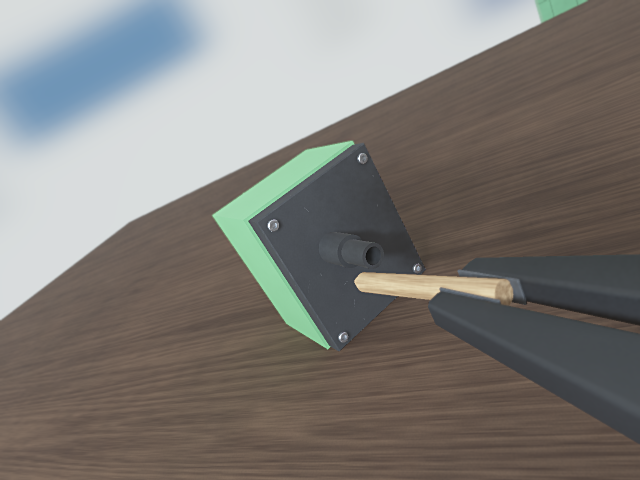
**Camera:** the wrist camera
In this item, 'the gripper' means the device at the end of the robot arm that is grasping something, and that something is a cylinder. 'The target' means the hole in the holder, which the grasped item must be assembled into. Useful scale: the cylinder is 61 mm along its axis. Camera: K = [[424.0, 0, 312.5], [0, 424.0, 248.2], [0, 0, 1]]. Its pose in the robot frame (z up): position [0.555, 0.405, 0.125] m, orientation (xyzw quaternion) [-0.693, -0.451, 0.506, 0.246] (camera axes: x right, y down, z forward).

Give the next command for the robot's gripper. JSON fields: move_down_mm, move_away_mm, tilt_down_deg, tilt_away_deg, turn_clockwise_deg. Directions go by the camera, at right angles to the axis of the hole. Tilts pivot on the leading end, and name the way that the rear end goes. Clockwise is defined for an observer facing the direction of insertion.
{"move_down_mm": -11.2, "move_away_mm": 11.5, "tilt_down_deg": 7, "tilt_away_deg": 0, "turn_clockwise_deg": 0}
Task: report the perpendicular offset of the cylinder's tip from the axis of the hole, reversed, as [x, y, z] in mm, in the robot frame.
[-7.5, 14.1, -1.4]
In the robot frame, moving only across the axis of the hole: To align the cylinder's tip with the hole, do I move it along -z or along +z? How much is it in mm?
-z, 1.4 mm
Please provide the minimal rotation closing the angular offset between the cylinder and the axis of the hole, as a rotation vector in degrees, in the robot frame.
[-2, 5, -5]
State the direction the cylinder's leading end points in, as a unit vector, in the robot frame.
[-0.83, -0.55, -0.09]
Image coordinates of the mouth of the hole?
[373, 255]
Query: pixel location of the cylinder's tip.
[357, 281]
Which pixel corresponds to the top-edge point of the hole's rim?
[375, 246]
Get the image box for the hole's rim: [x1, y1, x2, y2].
[365, 246, 380, 265]
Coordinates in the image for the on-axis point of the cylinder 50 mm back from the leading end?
[466, 290]
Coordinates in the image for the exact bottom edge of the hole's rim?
[371, 265]
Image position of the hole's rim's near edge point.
[366, 253]
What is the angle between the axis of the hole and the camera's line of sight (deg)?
38°
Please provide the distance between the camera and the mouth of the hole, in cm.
17.4 cm
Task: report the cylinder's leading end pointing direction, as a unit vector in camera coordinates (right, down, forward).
[-0.50, 0.02, 0.86]
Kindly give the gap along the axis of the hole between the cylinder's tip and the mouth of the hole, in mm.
9.2 mm
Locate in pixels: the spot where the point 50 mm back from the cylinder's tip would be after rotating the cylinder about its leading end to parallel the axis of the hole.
[463, 314]
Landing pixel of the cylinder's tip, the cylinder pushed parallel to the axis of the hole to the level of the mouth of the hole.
[343, 277]
